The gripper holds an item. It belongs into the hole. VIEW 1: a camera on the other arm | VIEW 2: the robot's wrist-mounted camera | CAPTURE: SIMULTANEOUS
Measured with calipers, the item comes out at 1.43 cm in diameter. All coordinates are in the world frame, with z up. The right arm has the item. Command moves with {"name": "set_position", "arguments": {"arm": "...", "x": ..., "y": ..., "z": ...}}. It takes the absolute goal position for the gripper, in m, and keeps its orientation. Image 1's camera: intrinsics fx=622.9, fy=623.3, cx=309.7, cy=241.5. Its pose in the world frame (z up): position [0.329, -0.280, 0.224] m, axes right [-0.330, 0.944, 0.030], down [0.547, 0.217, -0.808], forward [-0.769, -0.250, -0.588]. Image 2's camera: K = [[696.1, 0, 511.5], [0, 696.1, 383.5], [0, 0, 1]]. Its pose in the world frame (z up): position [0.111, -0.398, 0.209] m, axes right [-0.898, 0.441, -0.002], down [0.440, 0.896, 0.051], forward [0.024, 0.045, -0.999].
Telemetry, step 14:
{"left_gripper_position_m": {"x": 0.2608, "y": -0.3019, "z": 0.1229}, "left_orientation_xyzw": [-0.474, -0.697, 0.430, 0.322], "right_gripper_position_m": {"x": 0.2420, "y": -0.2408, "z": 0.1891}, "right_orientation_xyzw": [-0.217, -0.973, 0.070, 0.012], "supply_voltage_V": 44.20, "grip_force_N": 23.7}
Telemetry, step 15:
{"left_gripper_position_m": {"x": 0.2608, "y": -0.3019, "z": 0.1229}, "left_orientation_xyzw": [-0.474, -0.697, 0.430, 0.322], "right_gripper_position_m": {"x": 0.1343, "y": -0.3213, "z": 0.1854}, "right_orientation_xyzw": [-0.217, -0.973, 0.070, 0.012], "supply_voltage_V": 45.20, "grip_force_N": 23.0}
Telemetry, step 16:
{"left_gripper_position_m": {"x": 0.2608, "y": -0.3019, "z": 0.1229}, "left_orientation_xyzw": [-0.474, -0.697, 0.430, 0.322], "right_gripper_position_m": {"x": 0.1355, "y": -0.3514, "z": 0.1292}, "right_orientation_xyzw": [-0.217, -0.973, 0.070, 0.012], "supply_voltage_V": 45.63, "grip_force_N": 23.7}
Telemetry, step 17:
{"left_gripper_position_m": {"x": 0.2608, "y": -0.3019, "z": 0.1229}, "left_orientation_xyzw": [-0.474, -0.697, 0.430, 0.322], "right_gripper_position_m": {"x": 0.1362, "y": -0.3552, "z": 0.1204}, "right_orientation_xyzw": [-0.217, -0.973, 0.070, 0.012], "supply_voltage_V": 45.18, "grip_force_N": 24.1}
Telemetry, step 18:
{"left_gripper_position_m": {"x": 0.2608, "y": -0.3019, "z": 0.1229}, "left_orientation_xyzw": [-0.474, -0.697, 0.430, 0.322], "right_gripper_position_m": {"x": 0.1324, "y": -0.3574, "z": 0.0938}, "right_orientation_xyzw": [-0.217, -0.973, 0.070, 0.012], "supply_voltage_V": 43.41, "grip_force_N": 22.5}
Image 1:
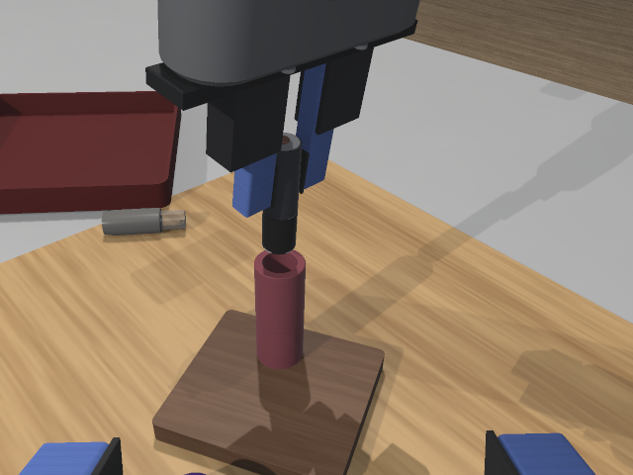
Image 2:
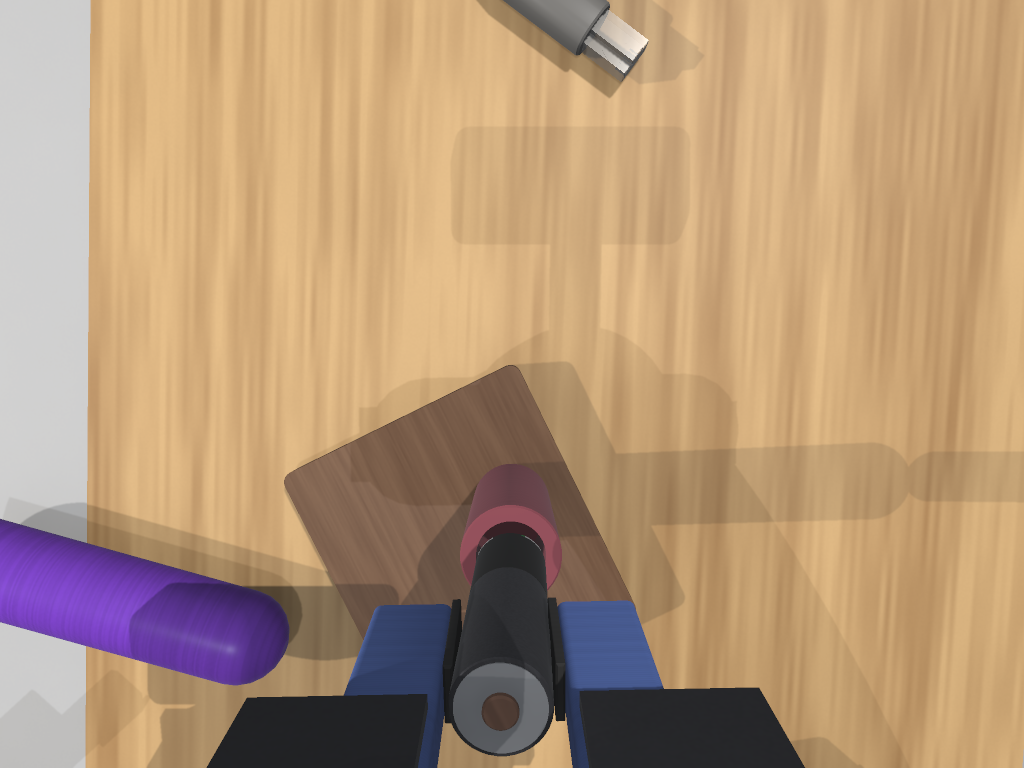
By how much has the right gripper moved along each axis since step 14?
{"x": -0.1096, "y": -0.1166, "z": -0.0953}

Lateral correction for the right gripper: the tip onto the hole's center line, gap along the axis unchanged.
{"name": "set_position", "arguments": {"arm": "right", "x": 0.1327, "y": -0.3567, "z": 0.0938}}

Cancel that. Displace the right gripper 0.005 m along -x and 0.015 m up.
{"name": "set_position", "arguments": {"arm": "right", "x": 0.1274, "y": -0.3574, "z": 0.1088}}
